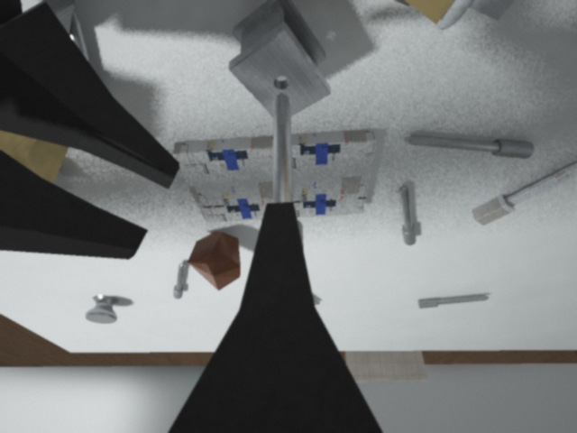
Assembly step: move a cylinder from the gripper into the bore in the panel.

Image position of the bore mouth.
(281, 82)
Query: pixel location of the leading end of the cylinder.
(281, 94)
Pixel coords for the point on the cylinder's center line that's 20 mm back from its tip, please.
(282, 134)
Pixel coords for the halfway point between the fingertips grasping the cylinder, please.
(283, 228)
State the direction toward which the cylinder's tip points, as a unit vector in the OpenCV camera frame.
[-0.01, -0.83, 0.55]
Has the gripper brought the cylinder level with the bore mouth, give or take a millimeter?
No
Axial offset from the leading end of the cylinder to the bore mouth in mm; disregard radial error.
17 mm
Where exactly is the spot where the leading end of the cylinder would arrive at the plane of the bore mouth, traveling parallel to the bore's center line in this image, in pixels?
(280, 66)
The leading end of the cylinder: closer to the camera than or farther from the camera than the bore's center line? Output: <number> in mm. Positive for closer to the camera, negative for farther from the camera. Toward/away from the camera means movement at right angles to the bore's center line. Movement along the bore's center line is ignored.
7
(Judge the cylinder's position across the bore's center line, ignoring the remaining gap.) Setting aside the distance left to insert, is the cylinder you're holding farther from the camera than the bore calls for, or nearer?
Nearer
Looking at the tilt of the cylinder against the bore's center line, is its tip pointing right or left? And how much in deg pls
0 deg
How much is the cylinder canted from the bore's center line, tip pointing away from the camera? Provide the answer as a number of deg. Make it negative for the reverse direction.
0
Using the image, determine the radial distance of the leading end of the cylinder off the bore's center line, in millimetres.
7
